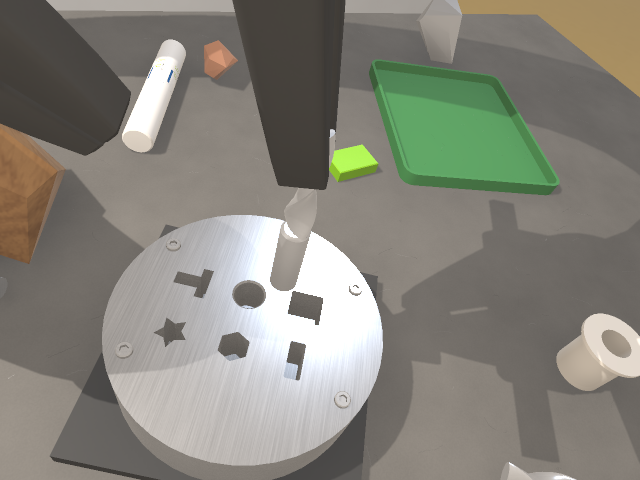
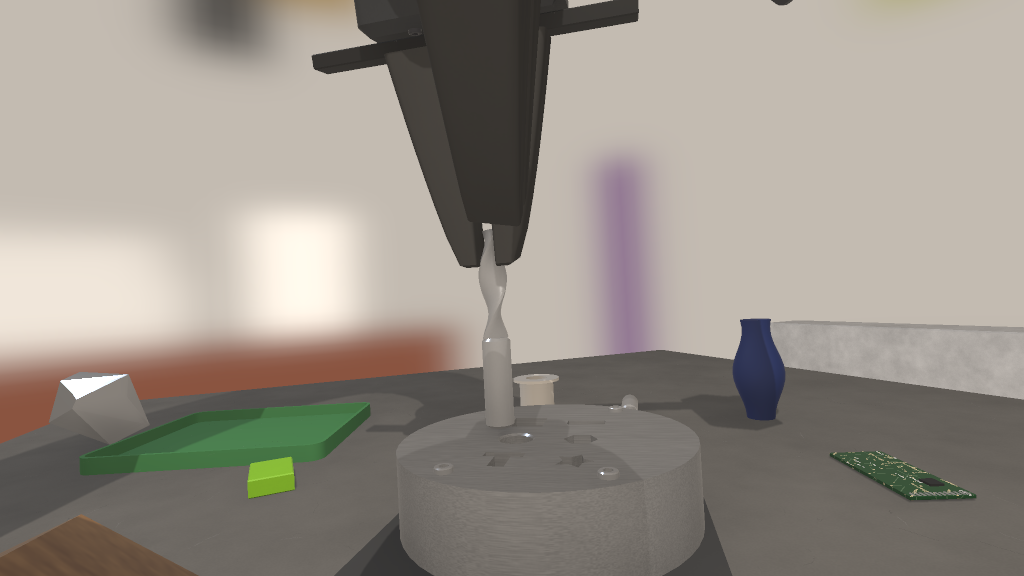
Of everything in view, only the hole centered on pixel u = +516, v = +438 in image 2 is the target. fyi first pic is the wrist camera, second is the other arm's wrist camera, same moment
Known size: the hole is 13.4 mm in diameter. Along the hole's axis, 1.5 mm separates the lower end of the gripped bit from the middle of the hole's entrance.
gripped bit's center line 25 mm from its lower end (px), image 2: (497, 367)
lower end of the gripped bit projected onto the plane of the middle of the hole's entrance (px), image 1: (282, 283)
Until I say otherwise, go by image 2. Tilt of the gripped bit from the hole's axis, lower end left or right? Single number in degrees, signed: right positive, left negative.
0.0
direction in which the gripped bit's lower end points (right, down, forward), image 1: [-0.20, 0.62, 0.76]
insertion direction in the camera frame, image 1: [-0.20, 0.62, 0.76]
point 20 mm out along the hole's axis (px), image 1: (253, 268)
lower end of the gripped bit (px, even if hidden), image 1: (283, 281)
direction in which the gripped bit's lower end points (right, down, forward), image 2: [0.05, 1.00, -0.02]
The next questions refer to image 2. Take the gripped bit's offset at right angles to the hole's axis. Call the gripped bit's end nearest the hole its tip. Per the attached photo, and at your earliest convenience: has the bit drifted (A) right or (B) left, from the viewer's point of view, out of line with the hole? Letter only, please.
B
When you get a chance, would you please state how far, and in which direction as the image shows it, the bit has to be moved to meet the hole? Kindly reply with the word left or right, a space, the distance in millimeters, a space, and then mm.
right 6.3 mm
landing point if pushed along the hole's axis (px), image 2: (500, 429)
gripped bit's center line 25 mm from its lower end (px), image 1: (291, 248)
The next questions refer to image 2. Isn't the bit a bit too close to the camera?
No
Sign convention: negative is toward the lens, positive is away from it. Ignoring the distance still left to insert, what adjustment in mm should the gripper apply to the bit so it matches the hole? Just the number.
-15.2
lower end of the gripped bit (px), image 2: (500, 426)
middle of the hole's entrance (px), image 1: (249, 294)
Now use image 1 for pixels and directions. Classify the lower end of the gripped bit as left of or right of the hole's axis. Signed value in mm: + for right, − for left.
+13.7
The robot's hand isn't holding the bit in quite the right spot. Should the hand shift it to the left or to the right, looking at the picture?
It should shift it to the left.
